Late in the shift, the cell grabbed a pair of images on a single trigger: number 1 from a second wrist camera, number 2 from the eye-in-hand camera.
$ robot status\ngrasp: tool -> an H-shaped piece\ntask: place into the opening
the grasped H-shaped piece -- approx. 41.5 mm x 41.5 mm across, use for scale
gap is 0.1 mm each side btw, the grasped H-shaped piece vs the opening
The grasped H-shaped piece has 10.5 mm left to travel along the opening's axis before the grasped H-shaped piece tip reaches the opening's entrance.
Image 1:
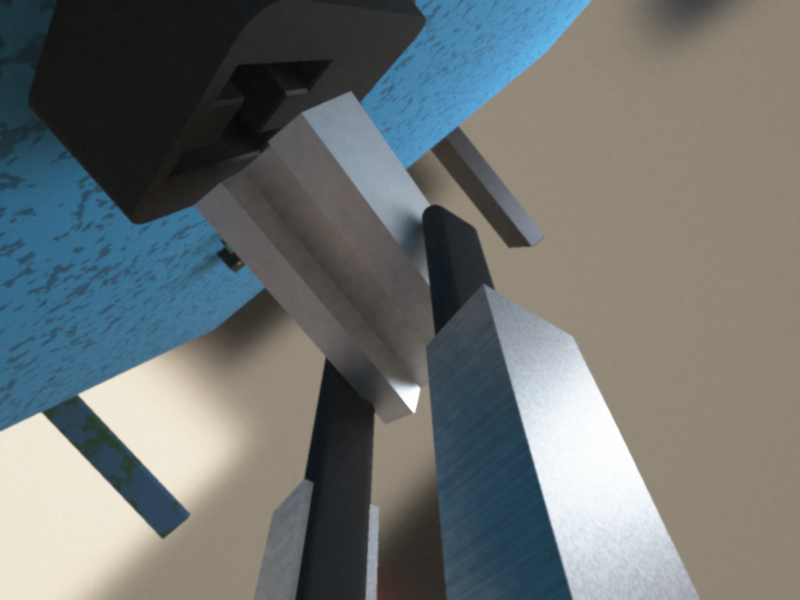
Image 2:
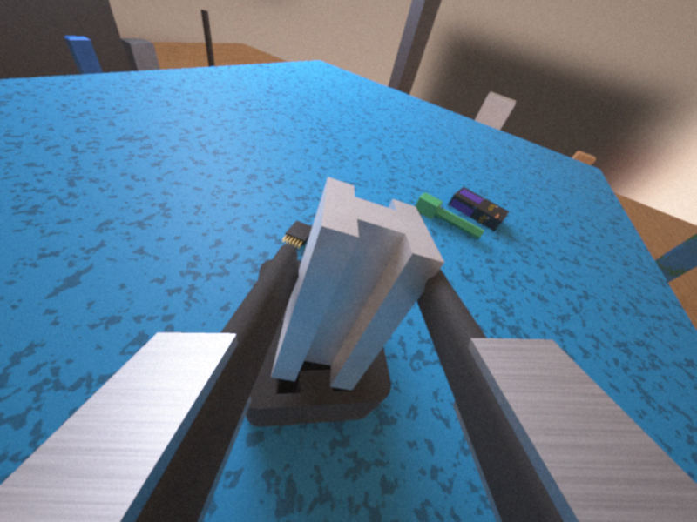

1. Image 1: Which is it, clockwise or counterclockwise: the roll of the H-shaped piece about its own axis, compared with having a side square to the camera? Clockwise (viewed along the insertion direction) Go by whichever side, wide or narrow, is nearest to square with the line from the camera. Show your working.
Across its tip, its midline runs from (231, 183) to (329, 100)
Square to the camera, that would run from (220, 188) to (334, 100)
So it's rolled about 27° counterclockwise
Answer: counterclockwise

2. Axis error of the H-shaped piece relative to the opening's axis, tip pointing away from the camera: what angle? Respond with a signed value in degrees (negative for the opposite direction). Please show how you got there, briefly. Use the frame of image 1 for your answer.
If it were straight, the H-shaped piece would be seen about 74° from end-on
It's seen about 85° from end-on
Its tail end leans 85 - 74 = 11° farther from the camera, so its tip points closer to the camera
Answer: -11

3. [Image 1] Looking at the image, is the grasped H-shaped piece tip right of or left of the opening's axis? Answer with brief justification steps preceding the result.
Tip at (277, 144), opening at (252, 119)
Gap along the axis ≈ 10.5 mm
Pushed straight in, it lands at (253, 115)
Its miss has a component of 3.0 px right
Scale that way ≈ 3.47 px/mm
Offset = 3.0 / 3.47 = 0.9 mm
Answer: right

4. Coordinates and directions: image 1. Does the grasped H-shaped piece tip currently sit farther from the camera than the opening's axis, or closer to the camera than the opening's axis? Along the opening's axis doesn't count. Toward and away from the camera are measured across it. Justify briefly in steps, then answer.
Image 1: tip at (277, 144), opening at (252, 119)
Image 2: tip at (316, 347), opening at (316, 354)
Let g be the gap along the axis, d the offset away from image 1's camera, and s the offset to the right in image 1
s ≈ 0.9 mm
In image 1 it looks 9.4 mm out along the axis: 0.94 g + 0.34 d = 9.4
In image 2 it looks 3.3 mm out along the axis: 0.41 g + 0.87 d + 0.27 s = 3.3
Solving: g = 10.5 mm, d = -1.4 mm
Answer: closer

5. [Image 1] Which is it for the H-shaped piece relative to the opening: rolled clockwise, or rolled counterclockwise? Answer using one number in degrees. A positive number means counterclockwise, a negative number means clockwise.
-8

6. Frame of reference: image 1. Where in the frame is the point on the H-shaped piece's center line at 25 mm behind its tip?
(331, 214)

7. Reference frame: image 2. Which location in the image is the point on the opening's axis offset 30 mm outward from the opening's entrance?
(323, 329)

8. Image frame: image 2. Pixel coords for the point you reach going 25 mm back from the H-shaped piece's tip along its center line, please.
(329, 319)

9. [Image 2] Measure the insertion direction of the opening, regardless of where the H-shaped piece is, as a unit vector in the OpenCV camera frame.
[-0.21, 0.67, 0.71]

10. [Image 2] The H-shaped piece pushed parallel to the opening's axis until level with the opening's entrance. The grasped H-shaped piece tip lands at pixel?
(313, 355)

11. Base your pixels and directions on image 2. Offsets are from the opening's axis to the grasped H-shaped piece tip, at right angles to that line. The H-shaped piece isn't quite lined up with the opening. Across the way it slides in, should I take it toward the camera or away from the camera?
away

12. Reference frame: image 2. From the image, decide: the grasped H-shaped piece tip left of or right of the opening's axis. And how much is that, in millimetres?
1.3 mm left

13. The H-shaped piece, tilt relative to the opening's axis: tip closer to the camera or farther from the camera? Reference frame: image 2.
closer

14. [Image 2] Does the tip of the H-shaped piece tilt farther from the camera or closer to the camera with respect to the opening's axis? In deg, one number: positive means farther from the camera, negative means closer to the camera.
-10
